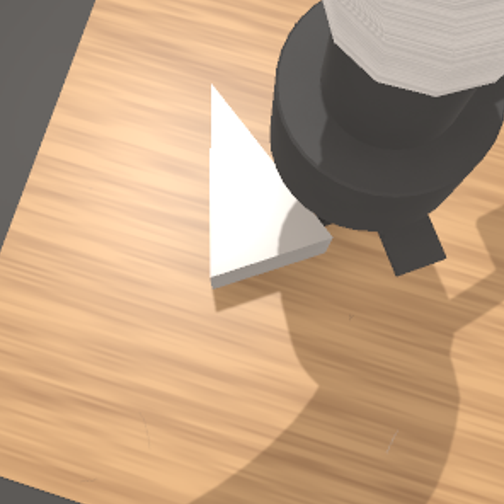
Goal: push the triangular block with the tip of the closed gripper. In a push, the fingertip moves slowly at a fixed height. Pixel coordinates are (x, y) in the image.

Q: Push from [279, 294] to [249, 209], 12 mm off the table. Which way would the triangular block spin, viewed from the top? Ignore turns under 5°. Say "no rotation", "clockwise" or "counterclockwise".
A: no rotation
